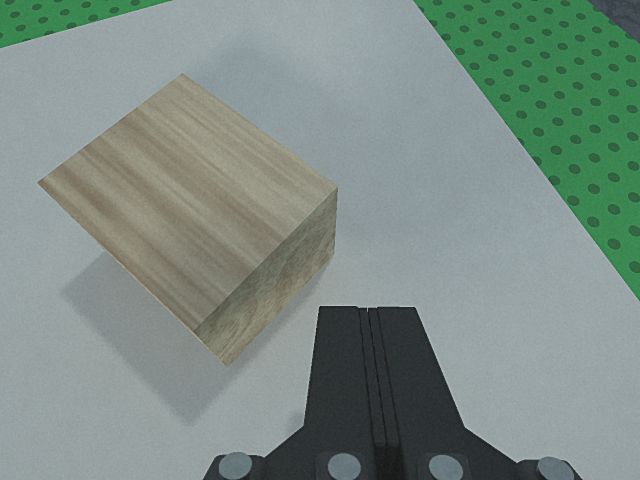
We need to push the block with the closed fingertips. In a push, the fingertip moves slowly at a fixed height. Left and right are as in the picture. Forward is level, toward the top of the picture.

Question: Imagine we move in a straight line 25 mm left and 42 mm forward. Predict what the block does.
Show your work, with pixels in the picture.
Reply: The push goes from [365, 338] to [267, 186].
In the picture, it goes mostly up.
The center of mass is at [205, 223]. Projected to the push's height, it's at [191, 193].
The push's line passes right of the center of mass.
Pushing up, right of the center of mass, turns it counterclockwise.
Answer: It slides, and turns counterclockwise by about 20° (seen from above).

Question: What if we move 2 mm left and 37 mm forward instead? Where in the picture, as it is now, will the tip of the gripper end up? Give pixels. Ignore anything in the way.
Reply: [351, 202]

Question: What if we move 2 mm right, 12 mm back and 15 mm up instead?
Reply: [385, 380]

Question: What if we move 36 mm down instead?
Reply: [356, 367]

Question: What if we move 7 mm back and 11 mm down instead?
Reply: [363, 376]
